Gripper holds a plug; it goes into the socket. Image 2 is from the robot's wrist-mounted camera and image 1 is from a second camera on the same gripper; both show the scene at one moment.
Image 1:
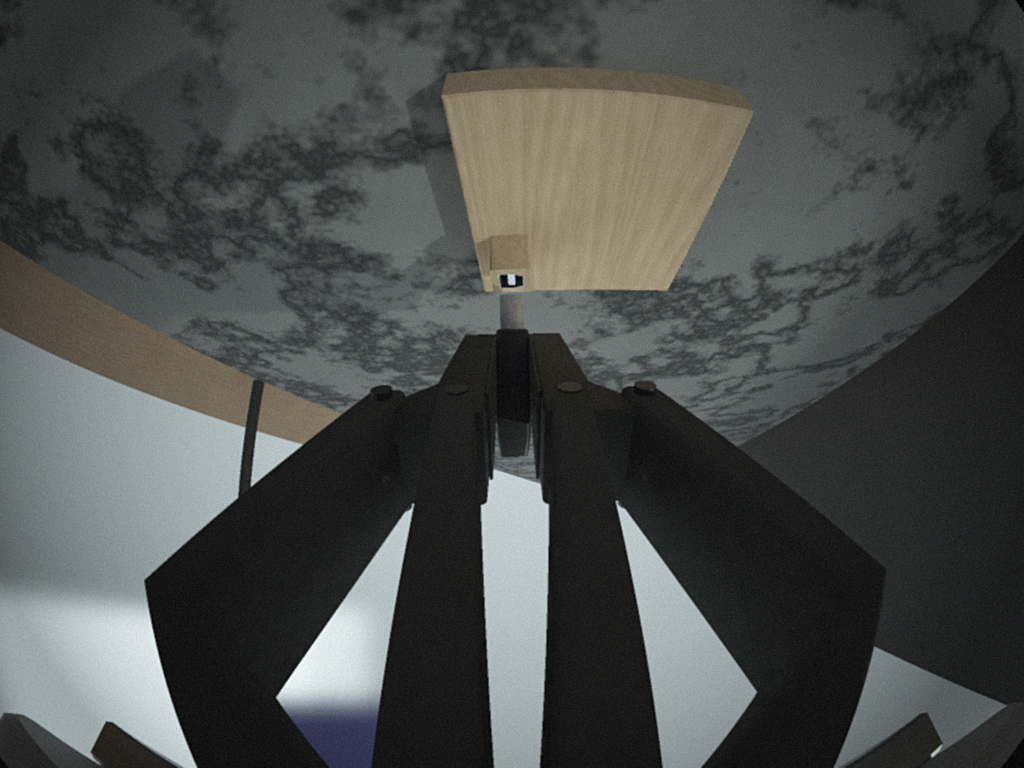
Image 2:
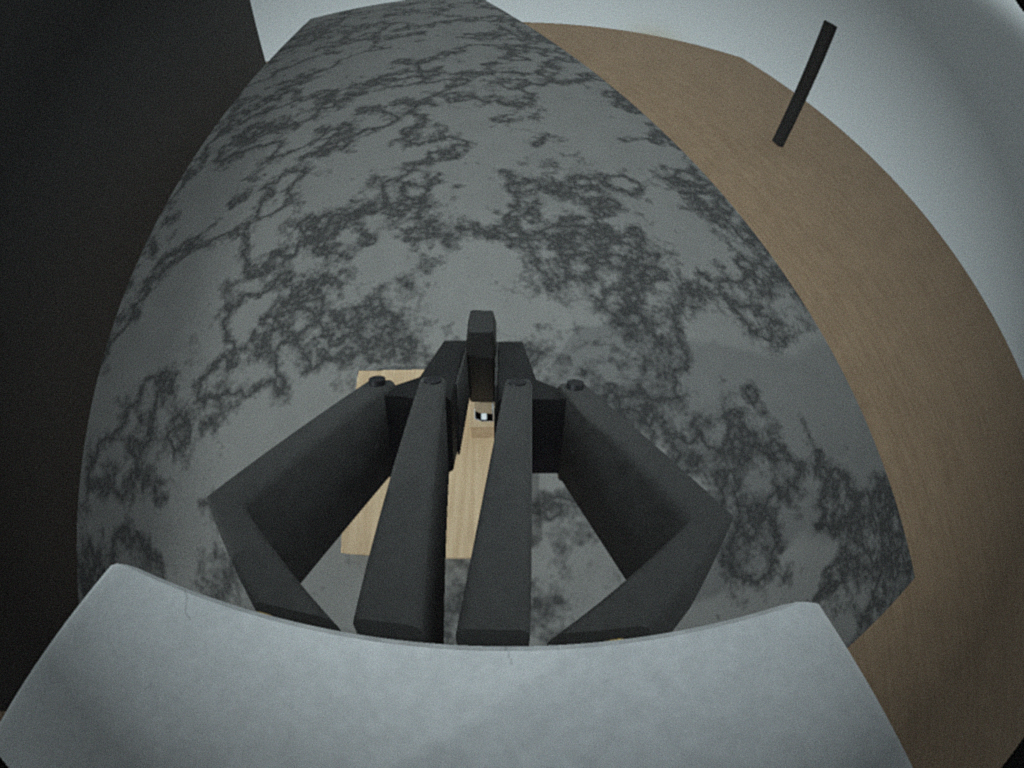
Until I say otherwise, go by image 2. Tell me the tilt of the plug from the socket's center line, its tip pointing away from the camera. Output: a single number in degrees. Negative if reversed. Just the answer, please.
-10
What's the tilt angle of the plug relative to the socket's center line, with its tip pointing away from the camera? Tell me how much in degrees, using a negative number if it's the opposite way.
-10
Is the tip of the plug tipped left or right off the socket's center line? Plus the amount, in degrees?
0°
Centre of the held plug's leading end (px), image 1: (511, 298)
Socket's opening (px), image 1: (511, 281)
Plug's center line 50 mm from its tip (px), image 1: (514, 454)
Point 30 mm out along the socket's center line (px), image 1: (511, 364)
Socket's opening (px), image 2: (483, 412)
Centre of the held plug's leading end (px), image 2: (483, 405)
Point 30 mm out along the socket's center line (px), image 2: (483, 381)
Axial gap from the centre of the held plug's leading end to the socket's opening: 6.9 mm
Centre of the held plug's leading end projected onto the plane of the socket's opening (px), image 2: (483, 412)
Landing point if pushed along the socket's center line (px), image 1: (511, 281)
